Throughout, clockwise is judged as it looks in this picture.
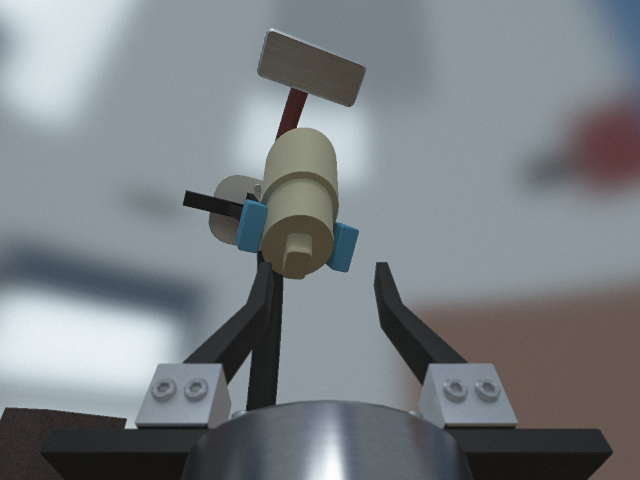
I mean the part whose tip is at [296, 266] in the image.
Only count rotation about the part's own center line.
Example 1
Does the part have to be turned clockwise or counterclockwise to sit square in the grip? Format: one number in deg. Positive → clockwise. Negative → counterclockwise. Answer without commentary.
10

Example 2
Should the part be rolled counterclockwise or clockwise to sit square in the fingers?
clockwise

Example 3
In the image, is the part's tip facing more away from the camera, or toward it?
toward
